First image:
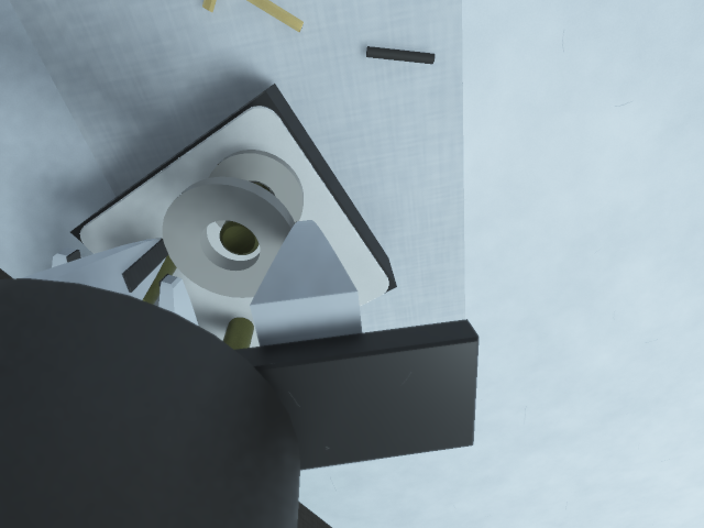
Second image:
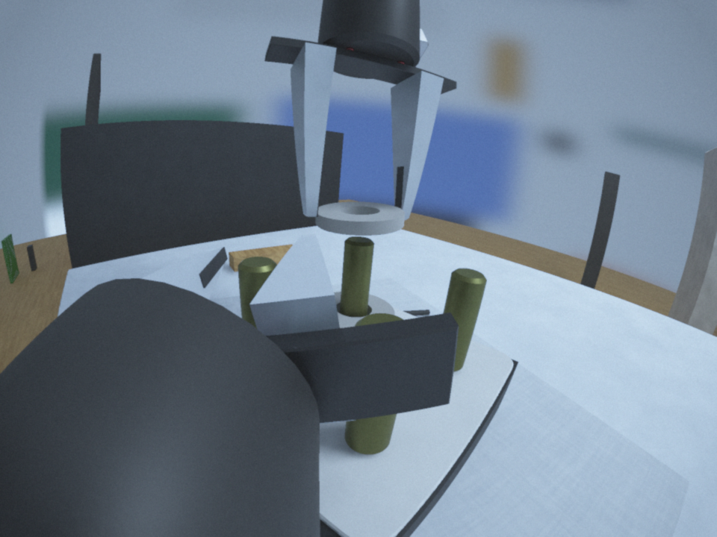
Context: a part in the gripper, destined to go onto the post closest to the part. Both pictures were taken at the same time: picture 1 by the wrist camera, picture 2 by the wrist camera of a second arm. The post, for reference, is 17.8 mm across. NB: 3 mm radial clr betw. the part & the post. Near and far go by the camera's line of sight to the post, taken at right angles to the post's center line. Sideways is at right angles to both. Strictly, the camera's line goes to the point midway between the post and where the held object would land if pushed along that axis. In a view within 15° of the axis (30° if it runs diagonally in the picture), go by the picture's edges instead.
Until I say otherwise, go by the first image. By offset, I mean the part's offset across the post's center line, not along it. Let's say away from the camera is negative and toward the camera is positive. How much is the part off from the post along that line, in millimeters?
+5.9 mm
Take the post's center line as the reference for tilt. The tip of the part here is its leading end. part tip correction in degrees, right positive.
-3
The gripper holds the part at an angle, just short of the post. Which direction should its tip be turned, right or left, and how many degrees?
Left, 3 degrees
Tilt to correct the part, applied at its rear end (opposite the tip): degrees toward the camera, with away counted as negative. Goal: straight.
4°
